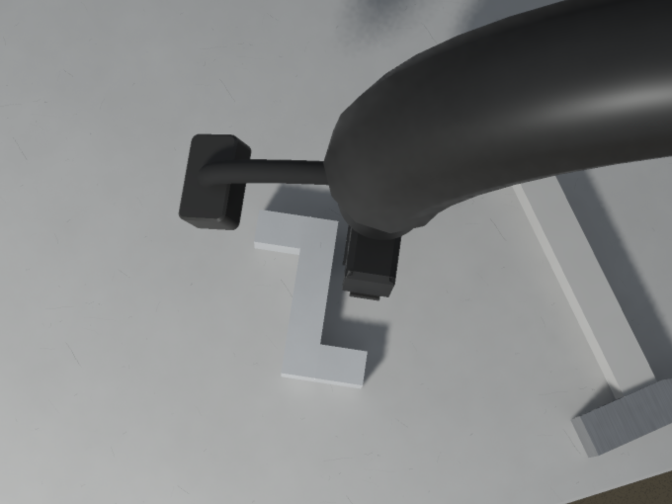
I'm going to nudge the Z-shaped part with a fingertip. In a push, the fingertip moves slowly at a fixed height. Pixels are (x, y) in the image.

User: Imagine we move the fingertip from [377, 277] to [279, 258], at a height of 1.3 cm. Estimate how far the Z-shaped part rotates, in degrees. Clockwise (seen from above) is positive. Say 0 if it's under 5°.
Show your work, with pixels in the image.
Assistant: In the image, it goes mostly left.
The center of mass is at [309, 298].
The push's line passes above the center of mass.
Pushing left, above the center of mass, turns it counterclockwise.
Answer: -33
